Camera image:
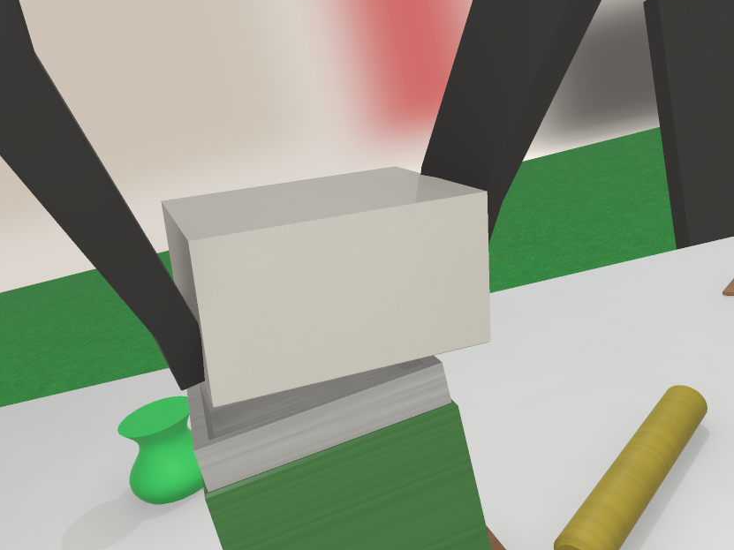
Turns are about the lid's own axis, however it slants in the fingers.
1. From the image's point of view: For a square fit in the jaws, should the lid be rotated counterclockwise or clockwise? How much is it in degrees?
Counterclockwise, 8 degrees

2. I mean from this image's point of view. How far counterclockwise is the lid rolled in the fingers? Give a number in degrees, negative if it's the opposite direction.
-8

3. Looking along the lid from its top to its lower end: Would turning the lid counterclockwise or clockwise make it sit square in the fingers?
Counterclockwise
